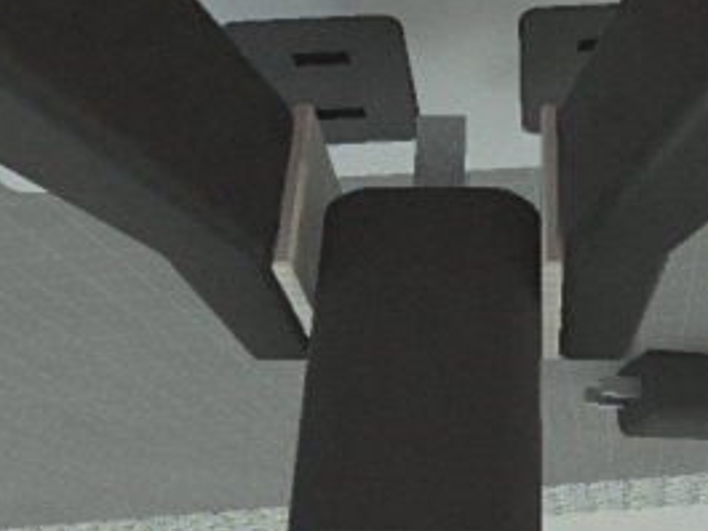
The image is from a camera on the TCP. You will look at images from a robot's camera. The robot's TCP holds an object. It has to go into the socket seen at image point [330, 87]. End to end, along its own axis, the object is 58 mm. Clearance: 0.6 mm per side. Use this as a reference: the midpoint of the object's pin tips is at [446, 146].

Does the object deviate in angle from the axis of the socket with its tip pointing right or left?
Right
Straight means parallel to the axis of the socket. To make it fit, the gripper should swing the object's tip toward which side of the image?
Left
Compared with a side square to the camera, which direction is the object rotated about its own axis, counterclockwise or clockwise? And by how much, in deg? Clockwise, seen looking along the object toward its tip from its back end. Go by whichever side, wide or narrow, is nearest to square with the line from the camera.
7° counterclockwise
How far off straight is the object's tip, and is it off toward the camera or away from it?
3°, away from the camera
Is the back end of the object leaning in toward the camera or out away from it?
toward
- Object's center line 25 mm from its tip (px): [438, 310]
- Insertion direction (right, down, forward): [-0.06, -0.92, 0.38]
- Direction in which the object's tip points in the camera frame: [0.00, -0.90, 0.44]
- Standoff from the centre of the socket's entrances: 10 mm
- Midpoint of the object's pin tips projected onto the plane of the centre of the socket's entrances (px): [444, 84]
